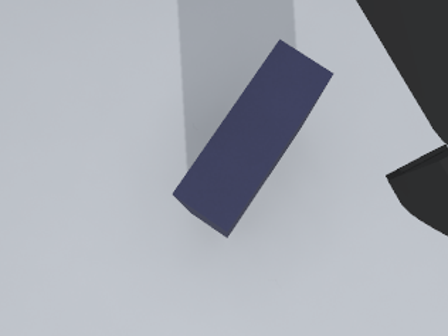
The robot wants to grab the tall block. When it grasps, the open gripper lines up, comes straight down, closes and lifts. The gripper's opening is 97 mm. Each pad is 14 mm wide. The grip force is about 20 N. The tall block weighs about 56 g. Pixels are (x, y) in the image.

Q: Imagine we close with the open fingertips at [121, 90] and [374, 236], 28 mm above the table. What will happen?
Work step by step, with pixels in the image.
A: Way in: clear.
The fingers overlap it by 45 mm from their tips.
Width at the pads: 17 mm
Once gripped, the pads press on it head-on.
Weight: about 56 g
Center of mass: [249, 154], 2 mm horizontally from the middle of where it's gripped
The pads can hold that.
Answer: It's held firmly, and lifts cleanly.
